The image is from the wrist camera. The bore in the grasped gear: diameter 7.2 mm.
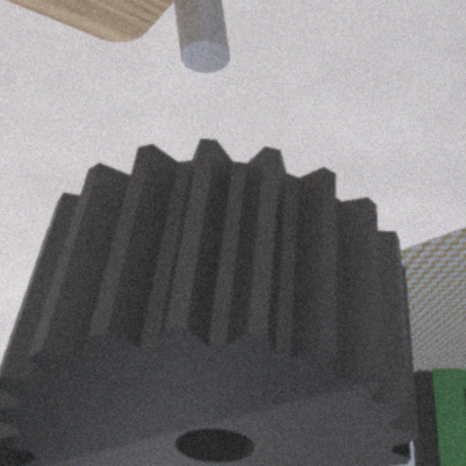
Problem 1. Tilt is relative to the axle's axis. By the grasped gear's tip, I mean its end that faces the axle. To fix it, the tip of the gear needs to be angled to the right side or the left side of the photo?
It needs to be angled to the left side.
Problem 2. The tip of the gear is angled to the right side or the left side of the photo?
It is angled to the right side.
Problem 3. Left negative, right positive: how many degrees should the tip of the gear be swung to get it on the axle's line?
-11°
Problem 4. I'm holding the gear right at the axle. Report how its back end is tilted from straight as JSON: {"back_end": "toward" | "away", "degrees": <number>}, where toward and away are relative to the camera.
{"back_end": "toward", "degrees": 19}
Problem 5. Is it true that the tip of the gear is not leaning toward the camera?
Yes
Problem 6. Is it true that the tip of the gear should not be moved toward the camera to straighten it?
No
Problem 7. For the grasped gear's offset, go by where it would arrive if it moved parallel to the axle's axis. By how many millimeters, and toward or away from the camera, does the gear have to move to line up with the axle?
12.8 mm away from the camera.
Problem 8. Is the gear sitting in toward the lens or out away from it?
in
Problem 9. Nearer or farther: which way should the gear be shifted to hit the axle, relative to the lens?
Farther
